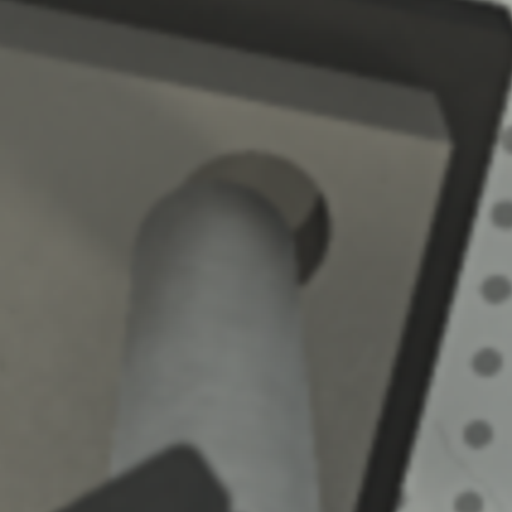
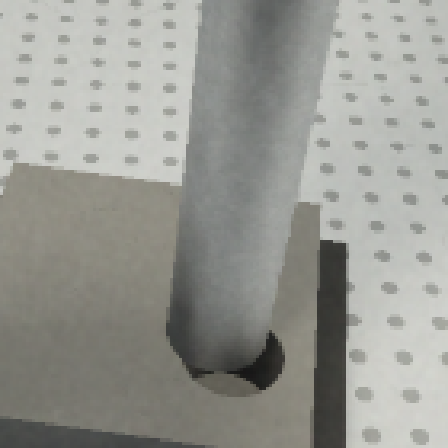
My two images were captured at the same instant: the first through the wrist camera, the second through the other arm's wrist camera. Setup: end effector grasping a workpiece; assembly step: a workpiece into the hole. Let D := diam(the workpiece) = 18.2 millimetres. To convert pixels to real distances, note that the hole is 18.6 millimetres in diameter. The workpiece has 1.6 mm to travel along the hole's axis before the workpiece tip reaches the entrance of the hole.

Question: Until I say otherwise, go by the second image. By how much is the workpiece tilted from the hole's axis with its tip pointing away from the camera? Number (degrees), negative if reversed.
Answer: -0.4

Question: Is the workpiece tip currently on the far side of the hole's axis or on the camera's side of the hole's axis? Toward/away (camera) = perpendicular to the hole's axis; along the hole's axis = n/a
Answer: far side

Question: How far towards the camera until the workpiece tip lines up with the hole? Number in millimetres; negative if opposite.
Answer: 3.1

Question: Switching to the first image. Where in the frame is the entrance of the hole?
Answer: (248,229)

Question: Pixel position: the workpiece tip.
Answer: (214,256)

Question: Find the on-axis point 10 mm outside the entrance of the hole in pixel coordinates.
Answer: (250,262)

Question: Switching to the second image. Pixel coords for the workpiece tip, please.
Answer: (216,332)

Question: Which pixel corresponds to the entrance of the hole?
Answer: (232,354)

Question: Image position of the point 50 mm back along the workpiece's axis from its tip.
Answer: (251,116)

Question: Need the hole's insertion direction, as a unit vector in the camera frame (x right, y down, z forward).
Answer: [-0.08, 0.70, 0.71]

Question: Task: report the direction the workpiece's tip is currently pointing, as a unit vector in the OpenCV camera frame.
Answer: [-0.09, 0.70, 0.71]

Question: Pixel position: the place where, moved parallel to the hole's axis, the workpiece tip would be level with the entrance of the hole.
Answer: (215,337)

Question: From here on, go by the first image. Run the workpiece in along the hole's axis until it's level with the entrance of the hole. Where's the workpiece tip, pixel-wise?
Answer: (214,251)

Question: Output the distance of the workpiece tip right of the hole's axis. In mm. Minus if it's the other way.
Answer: -4.0

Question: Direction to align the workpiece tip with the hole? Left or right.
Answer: right
